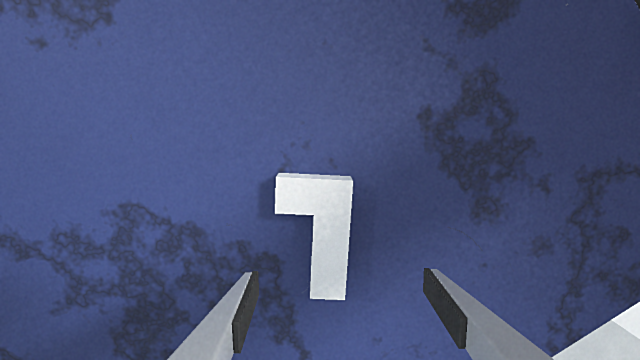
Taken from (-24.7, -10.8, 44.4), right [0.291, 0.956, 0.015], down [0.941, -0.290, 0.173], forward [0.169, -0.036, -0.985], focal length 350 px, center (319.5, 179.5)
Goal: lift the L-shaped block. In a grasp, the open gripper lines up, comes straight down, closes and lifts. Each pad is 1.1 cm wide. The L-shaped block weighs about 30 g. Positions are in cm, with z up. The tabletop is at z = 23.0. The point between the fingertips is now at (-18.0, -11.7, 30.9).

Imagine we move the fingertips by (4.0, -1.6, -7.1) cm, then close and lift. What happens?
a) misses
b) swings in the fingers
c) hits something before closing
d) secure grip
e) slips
d
